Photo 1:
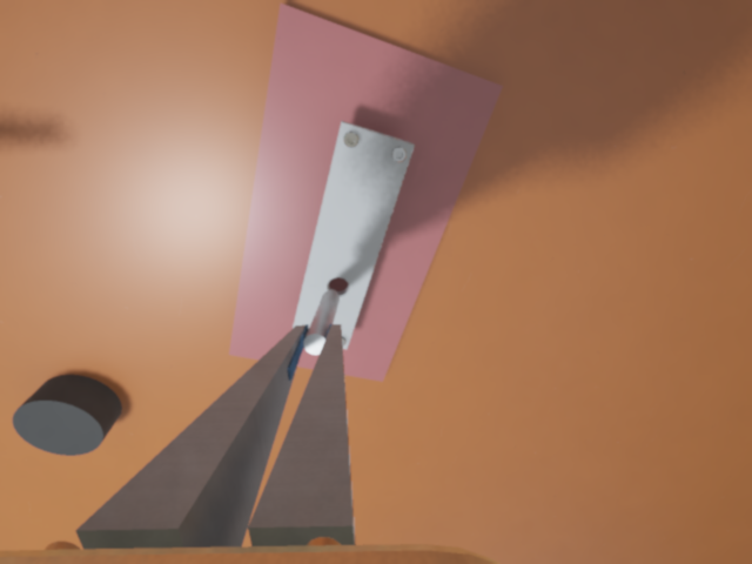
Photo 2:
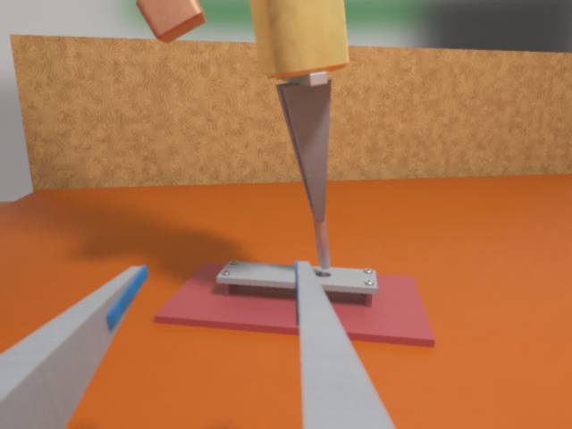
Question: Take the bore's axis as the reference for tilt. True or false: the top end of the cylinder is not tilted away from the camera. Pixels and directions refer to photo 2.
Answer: True
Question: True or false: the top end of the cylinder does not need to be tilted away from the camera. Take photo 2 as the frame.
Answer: False
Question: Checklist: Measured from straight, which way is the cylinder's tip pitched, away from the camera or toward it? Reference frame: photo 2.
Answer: The tip is pitched 7° away from the camera.
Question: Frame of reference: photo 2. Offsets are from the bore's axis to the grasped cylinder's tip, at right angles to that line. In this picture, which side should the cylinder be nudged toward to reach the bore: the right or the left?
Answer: It should be nudged toward the left.
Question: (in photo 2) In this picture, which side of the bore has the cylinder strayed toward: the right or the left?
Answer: It has strayed toward the right.
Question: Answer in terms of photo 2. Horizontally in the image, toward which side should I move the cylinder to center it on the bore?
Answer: The left.
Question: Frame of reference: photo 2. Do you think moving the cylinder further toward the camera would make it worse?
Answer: Yes
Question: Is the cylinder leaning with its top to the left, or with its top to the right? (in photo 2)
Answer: Top to the left
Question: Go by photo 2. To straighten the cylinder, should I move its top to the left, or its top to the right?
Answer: Top to the right
